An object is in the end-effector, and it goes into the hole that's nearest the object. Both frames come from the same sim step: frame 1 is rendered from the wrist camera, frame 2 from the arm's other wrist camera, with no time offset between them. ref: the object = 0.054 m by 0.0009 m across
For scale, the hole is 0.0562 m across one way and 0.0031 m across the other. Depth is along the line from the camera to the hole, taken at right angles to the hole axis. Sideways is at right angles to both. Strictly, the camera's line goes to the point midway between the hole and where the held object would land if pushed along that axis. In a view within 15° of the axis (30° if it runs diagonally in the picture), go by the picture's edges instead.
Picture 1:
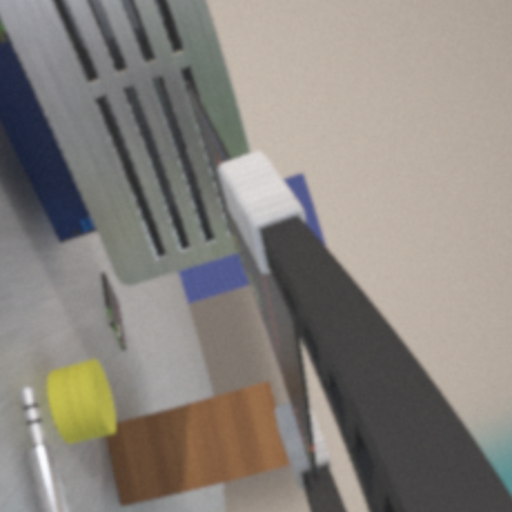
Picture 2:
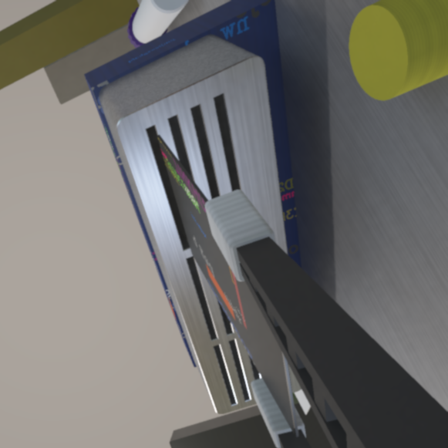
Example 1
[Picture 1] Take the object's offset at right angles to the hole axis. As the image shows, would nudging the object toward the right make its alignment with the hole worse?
No

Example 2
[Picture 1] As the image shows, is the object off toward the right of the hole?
No
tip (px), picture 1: (214, 167)
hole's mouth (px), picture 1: (212, 157)
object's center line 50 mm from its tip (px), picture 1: (260, 274)
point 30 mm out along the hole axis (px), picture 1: (237, 211)
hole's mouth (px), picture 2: (170, 194)
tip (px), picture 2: (177, 200)
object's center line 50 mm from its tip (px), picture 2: (227, 280)
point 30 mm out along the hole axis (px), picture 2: (195, 234)
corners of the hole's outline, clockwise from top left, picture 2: (146, 129), (154, 125), (190, 247), (183, 250)
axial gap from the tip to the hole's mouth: 5.6 mm
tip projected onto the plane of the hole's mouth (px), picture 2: (172, 193)
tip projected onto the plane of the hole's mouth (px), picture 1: (210, 158)
